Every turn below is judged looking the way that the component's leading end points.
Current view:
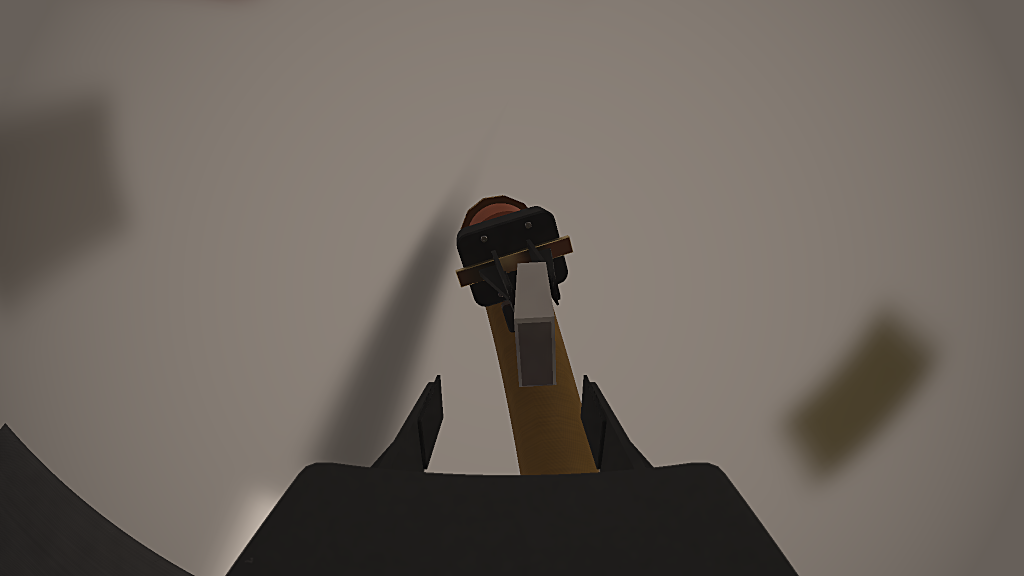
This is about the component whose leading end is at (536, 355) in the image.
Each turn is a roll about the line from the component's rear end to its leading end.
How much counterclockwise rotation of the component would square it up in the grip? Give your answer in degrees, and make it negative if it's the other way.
-11.7
